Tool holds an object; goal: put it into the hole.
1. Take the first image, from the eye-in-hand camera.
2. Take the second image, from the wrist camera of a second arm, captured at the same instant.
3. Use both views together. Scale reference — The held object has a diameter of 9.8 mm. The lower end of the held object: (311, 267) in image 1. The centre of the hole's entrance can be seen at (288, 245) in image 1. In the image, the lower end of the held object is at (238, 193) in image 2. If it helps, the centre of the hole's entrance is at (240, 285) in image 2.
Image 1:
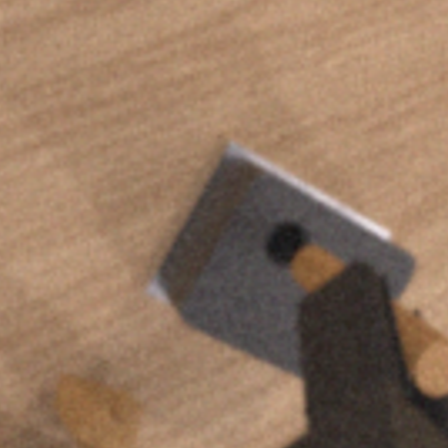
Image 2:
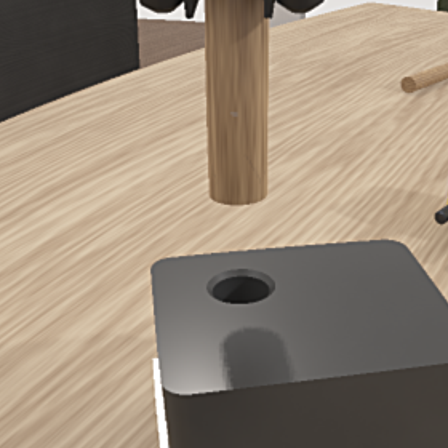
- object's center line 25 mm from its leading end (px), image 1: (353, 299)
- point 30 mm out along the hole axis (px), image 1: (332, 279)
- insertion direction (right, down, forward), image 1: [-0.38, -0.27, 0.88]
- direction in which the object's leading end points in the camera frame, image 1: [-0.39, -0.27, 0.88]
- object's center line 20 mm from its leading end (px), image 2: (237, 77)
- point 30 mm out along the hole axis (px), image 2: (238, 125)
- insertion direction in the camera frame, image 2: [-0.03, 0.81, 0.59]
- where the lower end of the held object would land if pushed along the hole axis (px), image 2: (240, 287)
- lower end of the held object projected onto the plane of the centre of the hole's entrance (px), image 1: (286, 246)

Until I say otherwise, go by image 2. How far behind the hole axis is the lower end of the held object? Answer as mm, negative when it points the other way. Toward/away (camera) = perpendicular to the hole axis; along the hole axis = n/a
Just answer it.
-0.6

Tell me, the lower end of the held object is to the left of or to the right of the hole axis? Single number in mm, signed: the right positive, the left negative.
-0.1
